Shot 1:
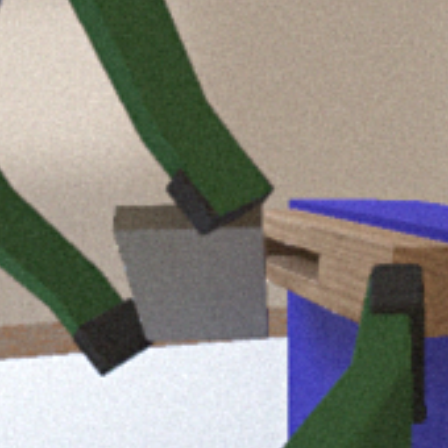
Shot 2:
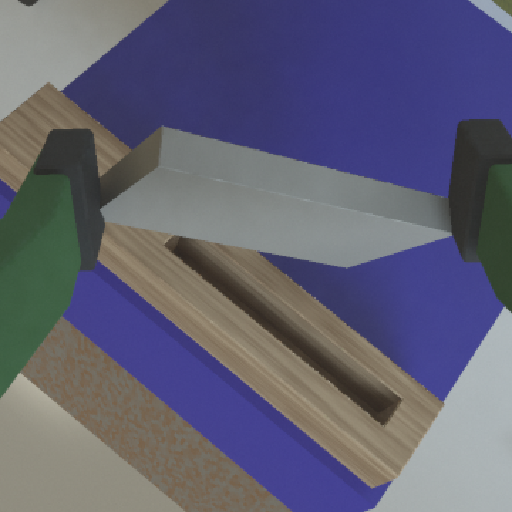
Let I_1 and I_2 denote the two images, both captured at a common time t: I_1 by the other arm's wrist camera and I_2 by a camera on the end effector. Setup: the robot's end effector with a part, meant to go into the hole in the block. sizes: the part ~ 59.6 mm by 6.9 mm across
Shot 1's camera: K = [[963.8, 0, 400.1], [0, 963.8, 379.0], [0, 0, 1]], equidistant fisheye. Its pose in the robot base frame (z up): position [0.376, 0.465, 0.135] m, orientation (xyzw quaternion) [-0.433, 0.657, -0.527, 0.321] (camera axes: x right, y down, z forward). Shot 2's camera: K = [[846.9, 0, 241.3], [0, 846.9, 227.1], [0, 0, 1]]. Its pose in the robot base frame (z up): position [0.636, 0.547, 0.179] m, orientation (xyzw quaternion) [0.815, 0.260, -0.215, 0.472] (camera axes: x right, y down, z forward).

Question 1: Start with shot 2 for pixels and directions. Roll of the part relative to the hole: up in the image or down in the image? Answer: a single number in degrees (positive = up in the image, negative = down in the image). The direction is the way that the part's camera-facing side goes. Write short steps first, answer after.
Across its leading end, its midline runs from (226, 245) to (228, 213)
Matched to the hole, that would run from (217, 240) to (237, 218)
So it's rolled about 38° down in the image
Answer: -38
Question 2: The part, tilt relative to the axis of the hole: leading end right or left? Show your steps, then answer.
Leading end at (227, 229)
30 mm back along its center line: (304, 192)
If it were straight, that would be at (262, 157)
The difference has a component of 43.3 px right
At about 5.5 px/mm, that's 43.3 / 5.5 = 7.9 mm
Its rear end leans asin(7.9 / 30) = 15° that way, so its leading end points left
Answer: left
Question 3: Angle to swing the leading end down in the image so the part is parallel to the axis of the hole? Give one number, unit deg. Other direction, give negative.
10
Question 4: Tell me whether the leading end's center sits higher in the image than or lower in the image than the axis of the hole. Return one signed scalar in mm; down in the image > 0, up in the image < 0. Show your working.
Leading end at (227, 229), hole at (282, 320)
Gap along the axis ≈ 11.3 mm
Pushed straight in, it lands at (216, 250)
Its miss has a component of 64.9 px up in the image
Scale that way ≈ 4.29 px/mm
Offset = 64.9 / 4.29 = 15.1 mm
Answer: -15.1
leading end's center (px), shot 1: (265, 277)
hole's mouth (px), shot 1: (282, 255)
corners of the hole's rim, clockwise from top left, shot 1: (253, 232), (319, 254), (318, 283), (253, 256)
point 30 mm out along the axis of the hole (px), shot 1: (179, 258)
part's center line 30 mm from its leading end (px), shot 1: (152, 279)
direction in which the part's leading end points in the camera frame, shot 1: [0.99, -0.02, 0.11]
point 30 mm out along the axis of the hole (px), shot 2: (325, 268)
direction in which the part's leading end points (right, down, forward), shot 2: [-0.47, 0.22, 0.86]
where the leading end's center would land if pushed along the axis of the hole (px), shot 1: (306, 276)
